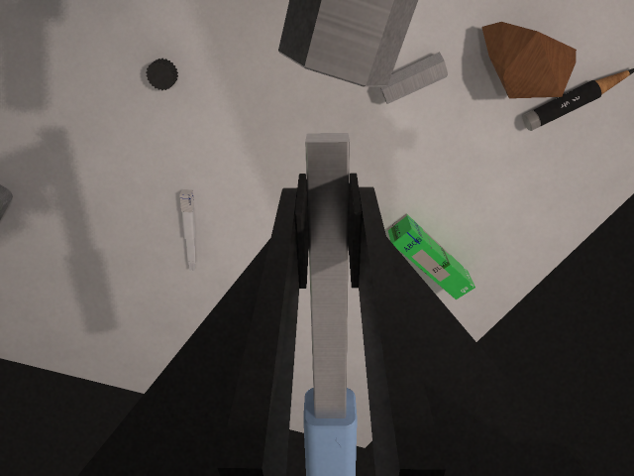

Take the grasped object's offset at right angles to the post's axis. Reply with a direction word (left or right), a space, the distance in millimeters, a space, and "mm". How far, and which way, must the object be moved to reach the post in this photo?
left 1.3 mm
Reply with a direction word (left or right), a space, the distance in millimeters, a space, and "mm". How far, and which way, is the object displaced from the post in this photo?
right 1.3 mm
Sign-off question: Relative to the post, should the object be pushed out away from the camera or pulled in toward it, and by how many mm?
Out away from the camera, 13.6 mm
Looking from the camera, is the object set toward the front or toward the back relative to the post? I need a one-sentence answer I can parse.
It is set toward the front.
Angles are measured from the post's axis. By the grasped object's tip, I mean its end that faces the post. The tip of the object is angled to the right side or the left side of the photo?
It is angled to the left side.
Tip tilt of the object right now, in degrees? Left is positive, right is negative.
+18°
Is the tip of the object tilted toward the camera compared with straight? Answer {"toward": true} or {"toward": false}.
{"toward": false}
